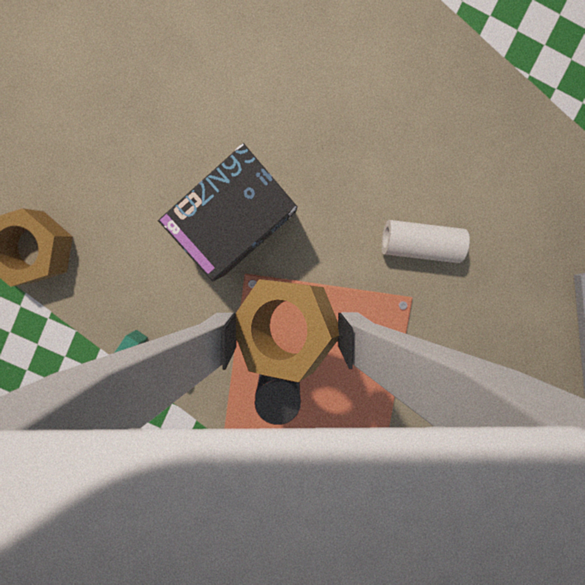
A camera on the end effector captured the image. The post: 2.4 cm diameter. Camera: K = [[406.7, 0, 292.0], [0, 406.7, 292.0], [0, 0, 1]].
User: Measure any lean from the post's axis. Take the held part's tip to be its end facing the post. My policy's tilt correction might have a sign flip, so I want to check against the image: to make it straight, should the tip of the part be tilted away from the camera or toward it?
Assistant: The tip should be tilted toward the camera.
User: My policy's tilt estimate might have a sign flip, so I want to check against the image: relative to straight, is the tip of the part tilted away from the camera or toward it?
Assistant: The tip is tilted away from the camera.
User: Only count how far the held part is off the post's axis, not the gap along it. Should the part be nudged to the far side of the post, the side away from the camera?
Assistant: Yes
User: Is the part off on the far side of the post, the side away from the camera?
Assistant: No
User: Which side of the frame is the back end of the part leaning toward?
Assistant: Left
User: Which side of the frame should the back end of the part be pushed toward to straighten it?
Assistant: Right
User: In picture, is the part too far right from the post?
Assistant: Yes
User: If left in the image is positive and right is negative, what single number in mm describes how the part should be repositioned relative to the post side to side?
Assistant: +8.0 mm
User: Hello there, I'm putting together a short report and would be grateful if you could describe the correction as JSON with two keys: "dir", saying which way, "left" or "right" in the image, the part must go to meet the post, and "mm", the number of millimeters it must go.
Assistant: {"dir": "left", "mm": 8.0}
